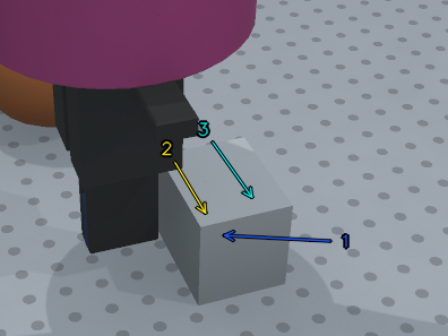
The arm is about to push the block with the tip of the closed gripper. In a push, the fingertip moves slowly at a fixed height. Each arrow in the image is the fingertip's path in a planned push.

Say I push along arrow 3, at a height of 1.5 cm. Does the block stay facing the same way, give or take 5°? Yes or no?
No
